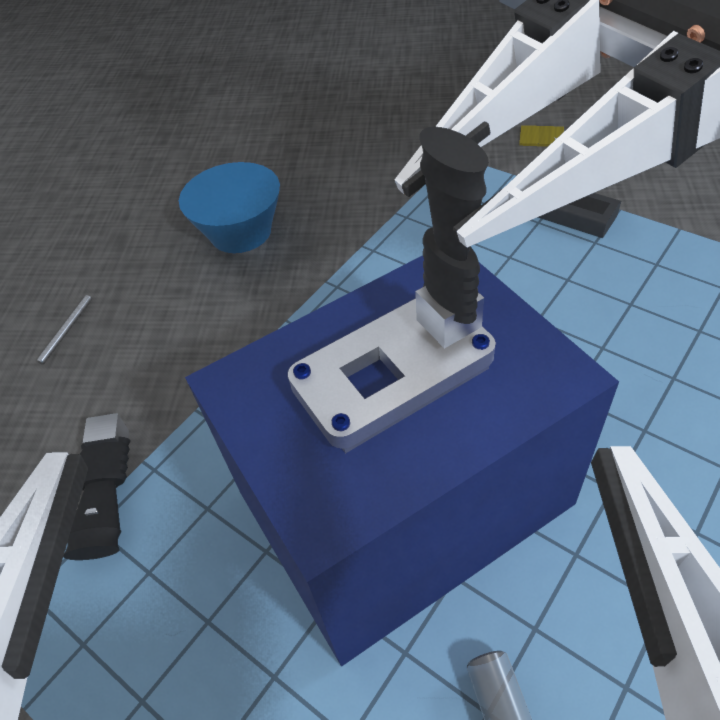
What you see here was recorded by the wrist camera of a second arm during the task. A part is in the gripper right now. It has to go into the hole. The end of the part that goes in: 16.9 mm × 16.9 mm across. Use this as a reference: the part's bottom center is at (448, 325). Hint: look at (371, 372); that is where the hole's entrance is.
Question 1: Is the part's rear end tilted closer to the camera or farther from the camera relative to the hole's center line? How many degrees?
0°
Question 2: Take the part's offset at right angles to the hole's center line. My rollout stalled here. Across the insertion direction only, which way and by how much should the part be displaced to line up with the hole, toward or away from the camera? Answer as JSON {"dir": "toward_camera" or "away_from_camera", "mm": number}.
{"dir": "toward_camera", "mm": 17.8}
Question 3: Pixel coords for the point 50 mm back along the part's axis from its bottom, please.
(451, 217)
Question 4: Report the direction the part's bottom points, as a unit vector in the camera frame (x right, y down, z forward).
[0.09, 0.63, 0.77]
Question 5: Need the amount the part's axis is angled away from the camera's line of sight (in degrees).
42°
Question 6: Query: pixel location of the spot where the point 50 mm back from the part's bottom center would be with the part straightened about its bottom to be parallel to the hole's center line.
(451, 217)
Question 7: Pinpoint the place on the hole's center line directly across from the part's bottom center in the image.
(371, 366)
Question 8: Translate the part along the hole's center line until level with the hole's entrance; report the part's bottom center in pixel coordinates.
(448, 330)
